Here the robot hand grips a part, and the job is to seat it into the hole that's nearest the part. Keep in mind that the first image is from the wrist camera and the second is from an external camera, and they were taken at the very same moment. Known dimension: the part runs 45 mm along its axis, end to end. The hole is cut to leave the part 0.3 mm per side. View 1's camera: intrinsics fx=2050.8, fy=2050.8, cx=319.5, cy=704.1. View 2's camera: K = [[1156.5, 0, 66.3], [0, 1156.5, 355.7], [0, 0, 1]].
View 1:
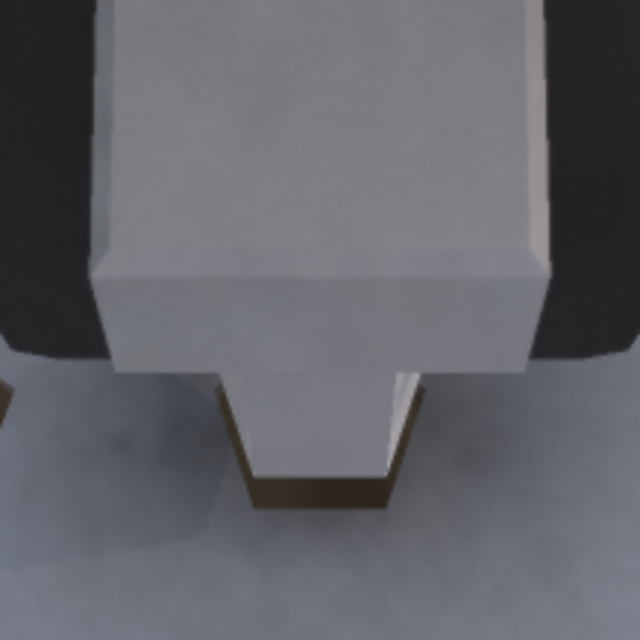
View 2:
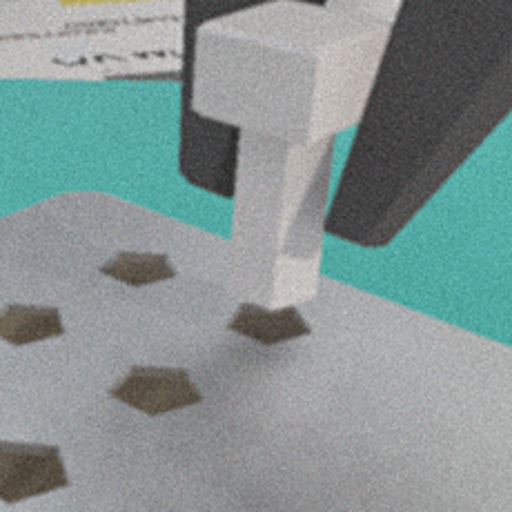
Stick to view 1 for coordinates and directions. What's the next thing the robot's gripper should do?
It's lined up and straight, so push it straight in.
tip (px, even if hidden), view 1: [320, 394]
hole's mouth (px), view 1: [320, 421]
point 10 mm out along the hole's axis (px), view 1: [320, 371]
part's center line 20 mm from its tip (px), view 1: [320, 275]
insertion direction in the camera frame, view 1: [0.00, 0.20, 0.98]
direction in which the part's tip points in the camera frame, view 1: [0.00, 0.20, 0.98]
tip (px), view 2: [270, 291]
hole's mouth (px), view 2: [267, 322]
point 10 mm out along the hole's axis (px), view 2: [273, 270]
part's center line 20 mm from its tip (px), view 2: [282, 180]
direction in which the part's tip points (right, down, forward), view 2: [0.00, 0.85, 0.52]
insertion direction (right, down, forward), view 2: [0.00, 0.85, 0.52]
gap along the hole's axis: 6.1 mm
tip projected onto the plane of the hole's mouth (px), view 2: [267, 322]
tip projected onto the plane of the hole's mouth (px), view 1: [320, 424]
